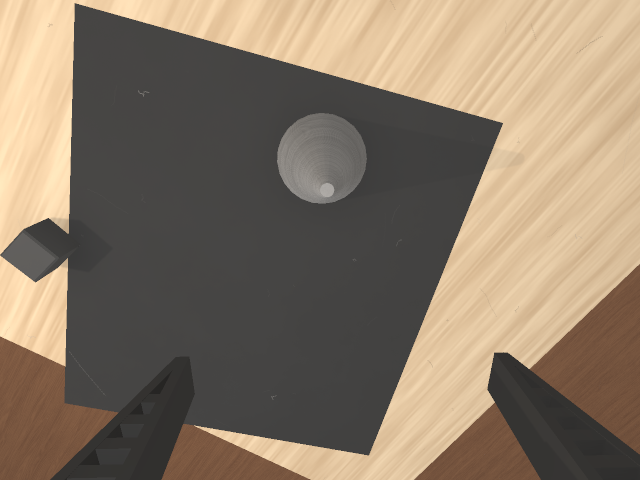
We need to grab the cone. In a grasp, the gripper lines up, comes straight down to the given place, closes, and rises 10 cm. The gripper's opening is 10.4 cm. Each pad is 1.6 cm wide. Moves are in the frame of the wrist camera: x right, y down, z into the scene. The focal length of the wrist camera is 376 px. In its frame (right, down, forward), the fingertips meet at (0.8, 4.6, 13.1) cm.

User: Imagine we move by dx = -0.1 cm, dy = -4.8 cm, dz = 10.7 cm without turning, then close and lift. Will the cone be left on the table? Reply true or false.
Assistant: true
